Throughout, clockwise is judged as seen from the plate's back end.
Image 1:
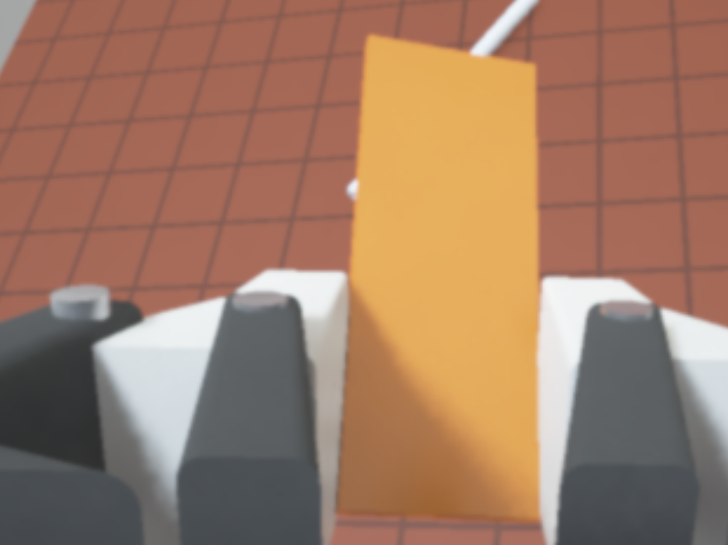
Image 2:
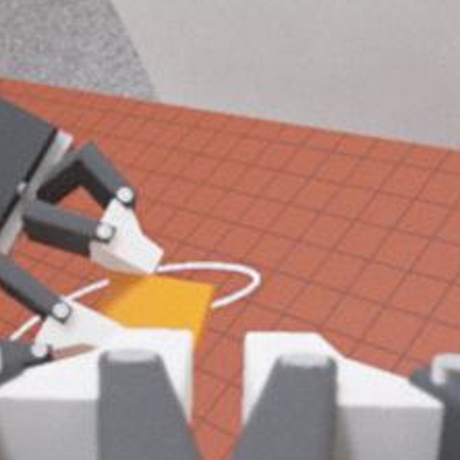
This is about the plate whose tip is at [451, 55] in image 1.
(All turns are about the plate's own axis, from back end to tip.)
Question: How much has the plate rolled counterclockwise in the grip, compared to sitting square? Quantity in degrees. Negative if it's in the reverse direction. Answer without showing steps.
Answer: -13
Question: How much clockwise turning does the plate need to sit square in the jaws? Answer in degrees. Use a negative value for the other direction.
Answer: -13
